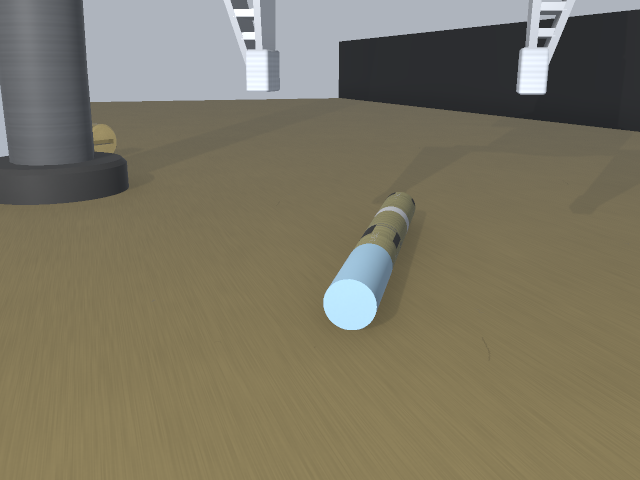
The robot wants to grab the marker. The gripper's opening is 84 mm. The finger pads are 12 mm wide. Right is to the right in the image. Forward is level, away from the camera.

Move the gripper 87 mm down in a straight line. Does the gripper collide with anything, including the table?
Yes
